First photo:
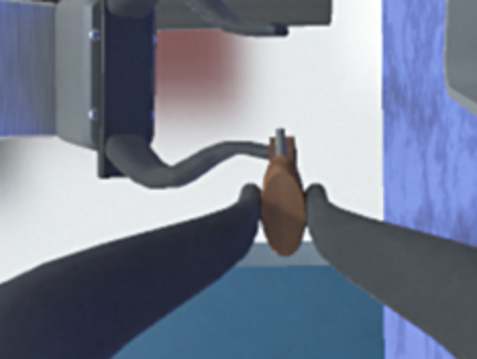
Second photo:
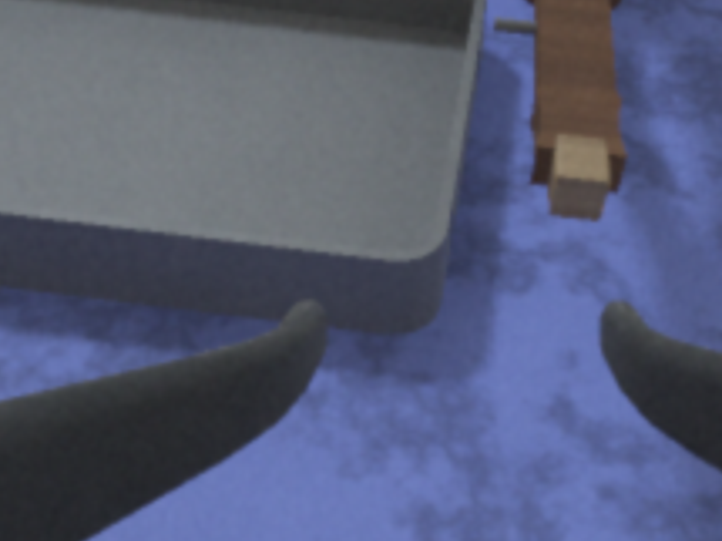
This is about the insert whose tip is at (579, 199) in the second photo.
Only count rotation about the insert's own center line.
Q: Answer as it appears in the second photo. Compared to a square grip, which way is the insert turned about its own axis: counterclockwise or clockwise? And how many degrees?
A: 3 degrees clockwise
